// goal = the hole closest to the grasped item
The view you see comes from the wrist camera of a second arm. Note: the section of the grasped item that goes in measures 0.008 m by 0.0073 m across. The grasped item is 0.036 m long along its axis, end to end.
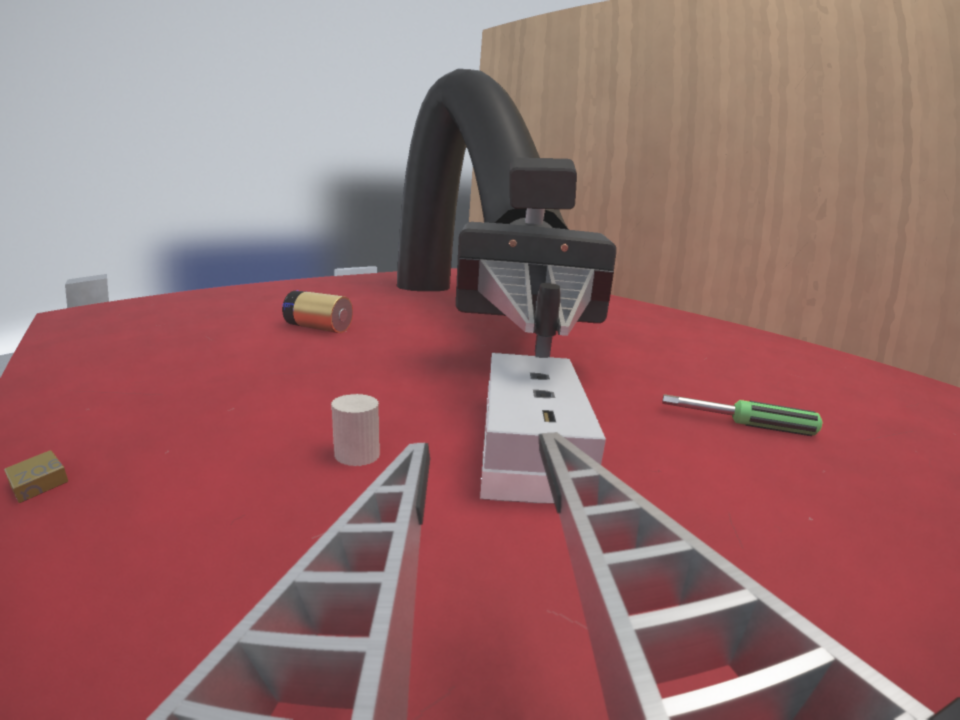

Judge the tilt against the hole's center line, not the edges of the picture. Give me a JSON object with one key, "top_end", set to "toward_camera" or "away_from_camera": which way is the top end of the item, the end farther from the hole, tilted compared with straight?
{"top_end": "toward_camera"}
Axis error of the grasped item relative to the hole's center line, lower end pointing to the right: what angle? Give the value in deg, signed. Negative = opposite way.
-1
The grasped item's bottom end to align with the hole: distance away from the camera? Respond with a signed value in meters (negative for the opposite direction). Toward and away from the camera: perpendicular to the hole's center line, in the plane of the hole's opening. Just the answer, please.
-0.0001
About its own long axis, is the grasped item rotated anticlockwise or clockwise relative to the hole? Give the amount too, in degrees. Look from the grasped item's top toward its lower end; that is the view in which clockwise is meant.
Can't tell exactly from this view: somewhere between 24° clockwise and 5° anticlockwise. I'd look again from closer, or from another side.
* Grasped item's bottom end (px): (542, 354)
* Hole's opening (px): (539, 376)
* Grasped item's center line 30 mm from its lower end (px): (549, 297)
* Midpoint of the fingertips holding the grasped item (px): (547, 329)
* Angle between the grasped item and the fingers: 91°
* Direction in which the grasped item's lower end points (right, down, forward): [-0.06, 0.91, 0.42]
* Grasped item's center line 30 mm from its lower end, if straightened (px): (548, 295)
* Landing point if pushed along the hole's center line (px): (539, 376)
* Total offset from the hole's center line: 0.0001 m
